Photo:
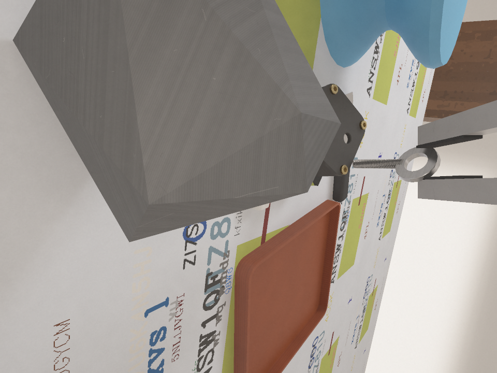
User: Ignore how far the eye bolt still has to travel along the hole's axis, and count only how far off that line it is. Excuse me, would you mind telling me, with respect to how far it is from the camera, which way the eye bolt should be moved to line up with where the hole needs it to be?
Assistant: Nearer the camera

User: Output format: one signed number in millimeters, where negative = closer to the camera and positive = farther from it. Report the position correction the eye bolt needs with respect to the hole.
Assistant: -3.8

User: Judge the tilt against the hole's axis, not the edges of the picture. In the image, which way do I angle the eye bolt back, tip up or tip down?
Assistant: Tip down

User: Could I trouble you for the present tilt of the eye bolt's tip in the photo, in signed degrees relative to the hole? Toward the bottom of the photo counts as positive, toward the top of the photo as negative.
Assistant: -2.9°

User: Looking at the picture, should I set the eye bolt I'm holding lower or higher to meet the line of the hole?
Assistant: higher

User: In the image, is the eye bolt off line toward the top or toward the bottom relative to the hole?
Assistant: Toward the bottom
